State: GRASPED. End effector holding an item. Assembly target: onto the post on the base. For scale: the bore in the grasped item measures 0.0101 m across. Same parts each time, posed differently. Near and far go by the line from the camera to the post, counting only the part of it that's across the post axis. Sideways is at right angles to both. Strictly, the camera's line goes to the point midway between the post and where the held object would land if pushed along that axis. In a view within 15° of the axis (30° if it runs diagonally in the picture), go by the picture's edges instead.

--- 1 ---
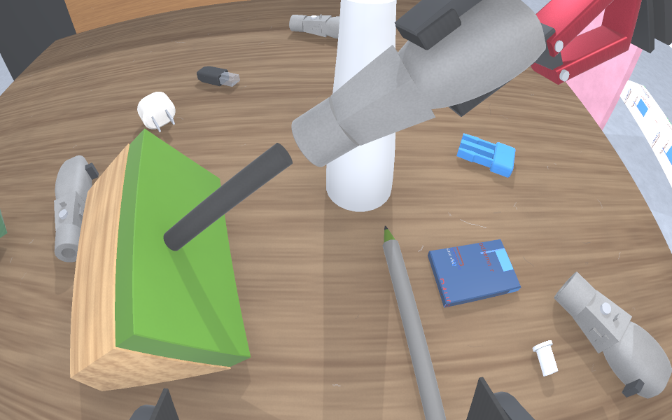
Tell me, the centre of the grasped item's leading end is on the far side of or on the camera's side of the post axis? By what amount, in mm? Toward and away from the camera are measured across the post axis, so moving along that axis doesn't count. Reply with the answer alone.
Camera's side, 3.7 mm

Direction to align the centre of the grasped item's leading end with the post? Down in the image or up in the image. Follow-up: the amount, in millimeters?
Up, 2.2 mm
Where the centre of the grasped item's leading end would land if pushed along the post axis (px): (285, 159)
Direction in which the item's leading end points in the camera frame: [-0.82, 0.42, 0.39]

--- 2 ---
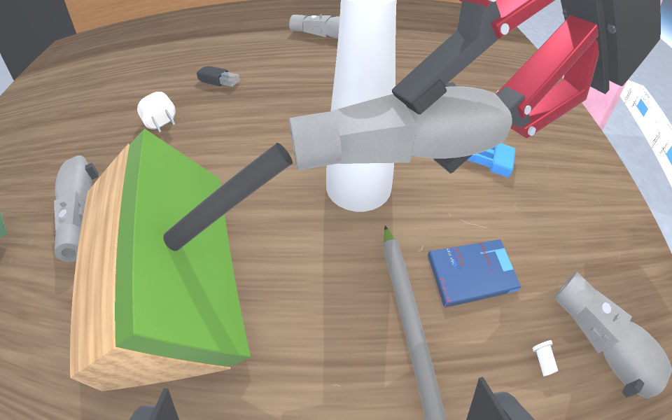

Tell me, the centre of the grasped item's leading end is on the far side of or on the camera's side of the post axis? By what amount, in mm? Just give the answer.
Camera's side, 1.0 mm

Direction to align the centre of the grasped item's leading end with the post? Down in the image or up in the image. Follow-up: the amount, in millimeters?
Down, 0.8 mm
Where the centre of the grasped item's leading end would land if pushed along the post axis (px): (282, 152)
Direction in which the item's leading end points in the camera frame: [-0.98, 0.18, -0.12]

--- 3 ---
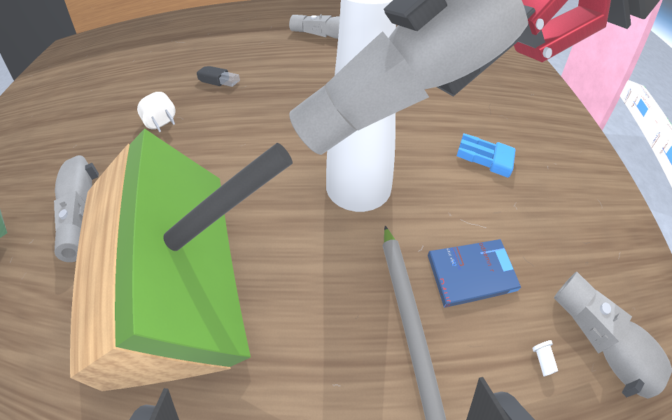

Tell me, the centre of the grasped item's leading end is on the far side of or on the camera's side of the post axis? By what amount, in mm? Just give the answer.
Camera's side, 0.9 mm

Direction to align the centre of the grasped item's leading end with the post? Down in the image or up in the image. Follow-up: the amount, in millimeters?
Down, 1.4 mm
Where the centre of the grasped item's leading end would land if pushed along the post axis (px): (281, 150)
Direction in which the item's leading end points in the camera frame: [-0.80, 0.49, 0.35]

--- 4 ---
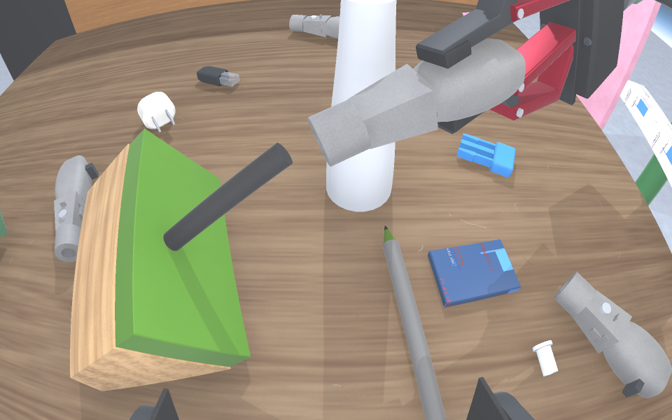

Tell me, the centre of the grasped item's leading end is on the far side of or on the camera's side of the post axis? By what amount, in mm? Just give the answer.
Camera's side, 2.3 mm

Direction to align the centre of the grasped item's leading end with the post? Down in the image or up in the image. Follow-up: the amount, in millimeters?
Up, 4.1 mm
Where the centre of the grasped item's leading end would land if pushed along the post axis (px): (289, 163)
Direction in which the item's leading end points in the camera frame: [-0.90, 0.43, -0.02]

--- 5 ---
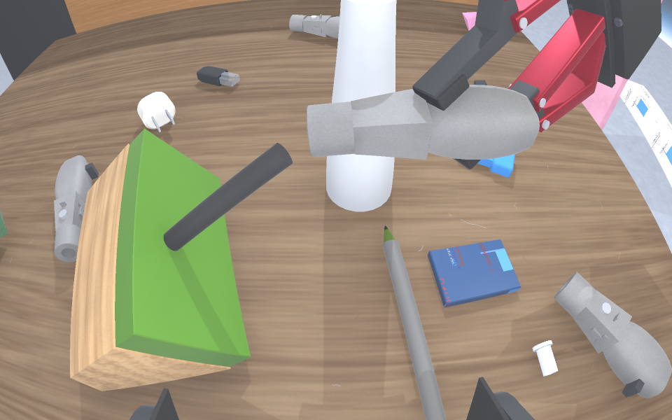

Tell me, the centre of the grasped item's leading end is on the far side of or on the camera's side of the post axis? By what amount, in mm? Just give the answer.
Far side, 3.4 mm

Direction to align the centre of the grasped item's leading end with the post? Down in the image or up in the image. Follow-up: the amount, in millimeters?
Down, 1.1 mm
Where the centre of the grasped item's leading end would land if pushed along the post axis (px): (284, 149)
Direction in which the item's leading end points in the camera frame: [-1.00, 0.07, 0.05]

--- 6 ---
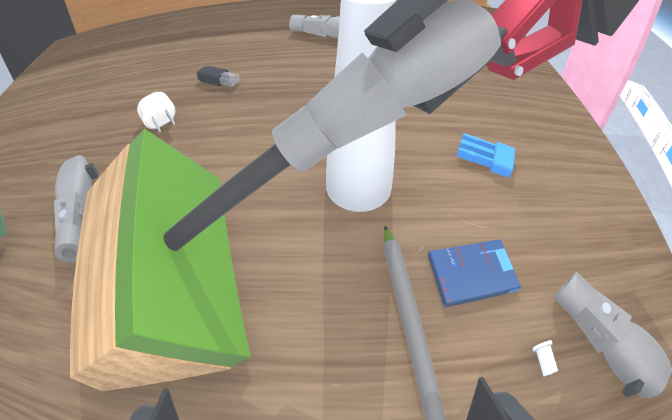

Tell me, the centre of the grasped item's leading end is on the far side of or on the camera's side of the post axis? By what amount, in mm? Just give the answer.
0.0 mm

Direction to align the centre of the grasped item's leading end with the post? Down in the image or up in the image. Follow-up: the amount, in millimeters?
0.0 mm
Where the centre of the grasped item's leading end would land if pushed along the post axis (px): (284, 153)
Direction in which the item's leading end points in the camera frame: [-0.81, 0.53, 0.25]

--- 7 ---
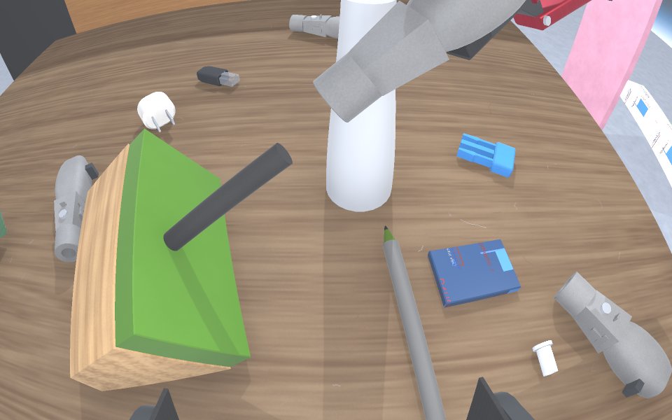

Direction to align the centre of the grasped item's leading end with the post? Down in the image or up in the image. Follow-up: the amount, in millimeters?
Down, 5.5 mm
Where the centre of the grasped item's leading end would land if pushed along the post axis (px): (276, 141)
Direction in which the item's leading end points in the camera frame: [-0.77, 0.57, 0.28]
